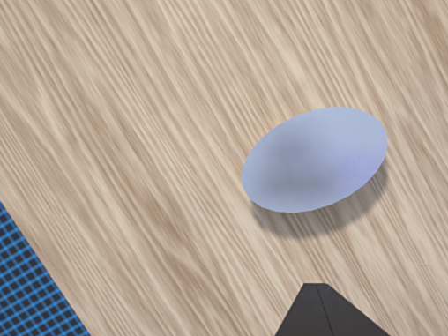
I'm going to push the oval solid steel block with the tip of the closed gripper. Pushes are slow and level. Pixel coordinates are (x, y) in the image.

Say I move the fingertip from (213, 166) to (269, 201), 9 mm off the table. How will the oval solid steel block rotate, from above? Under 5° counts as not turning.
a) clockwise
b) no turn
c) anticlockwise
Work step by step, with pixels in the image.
In the image, it goes mostly right.
The center of mass is at (312, 160).
The push's line passes below the center of mass.
Pushing right, below the center of mass, turns it counterclockwise.
Answer: c
